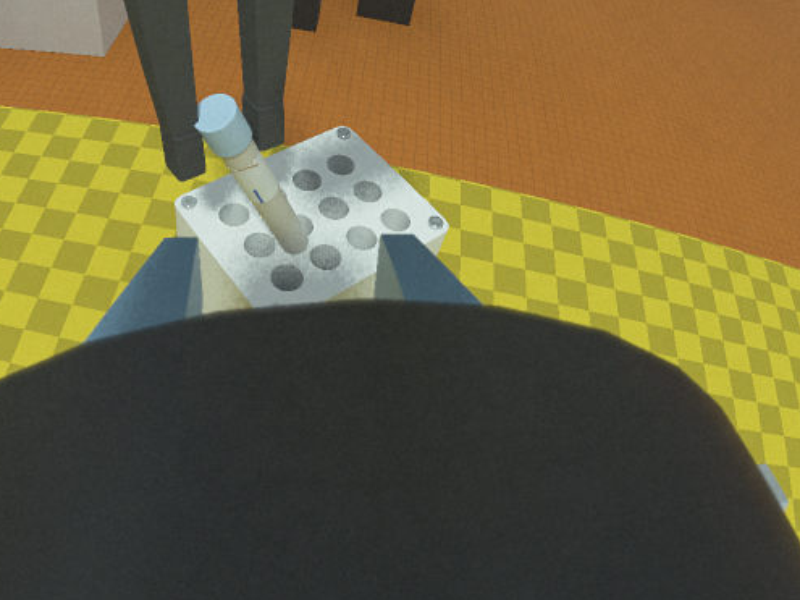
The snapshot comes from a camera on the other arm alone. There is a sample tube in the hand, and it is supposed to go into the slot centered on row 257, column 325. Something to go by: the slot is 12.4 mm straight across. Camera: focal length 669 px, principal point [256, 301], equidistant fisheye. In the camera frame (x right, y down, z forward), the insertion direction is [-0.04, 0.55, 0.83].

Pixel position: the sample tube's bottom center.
[295, 242]
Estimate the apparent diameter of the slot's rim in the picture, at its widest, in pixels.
32
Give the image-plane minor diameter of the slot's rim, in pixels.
25
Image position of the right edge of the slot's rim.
[341, 259]
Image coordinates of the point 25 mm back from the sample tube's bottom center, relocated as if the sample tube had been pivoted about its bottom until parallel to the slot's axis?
[301, 198]
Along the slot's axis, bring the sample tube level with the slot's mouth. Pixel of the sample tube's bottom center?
[294, 248]
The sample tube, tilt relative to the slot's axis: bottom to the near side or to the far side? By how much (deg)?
16.1° to the far side
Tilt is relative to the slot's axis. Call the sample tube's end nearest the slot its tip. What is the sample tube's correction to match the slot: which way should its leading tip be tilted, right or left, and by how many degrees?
Left, 17.7 degrees
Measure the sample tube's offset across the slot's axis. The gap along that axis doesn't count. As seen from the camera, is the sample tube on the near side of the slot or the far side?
far
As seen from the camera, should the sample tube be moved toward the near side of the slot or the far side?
near
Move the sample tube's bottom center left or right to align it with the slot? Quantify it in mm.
12.1 mm right
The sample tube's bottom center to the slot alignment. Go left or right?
Right
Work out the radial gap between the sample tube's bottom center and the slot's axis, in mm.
12.2
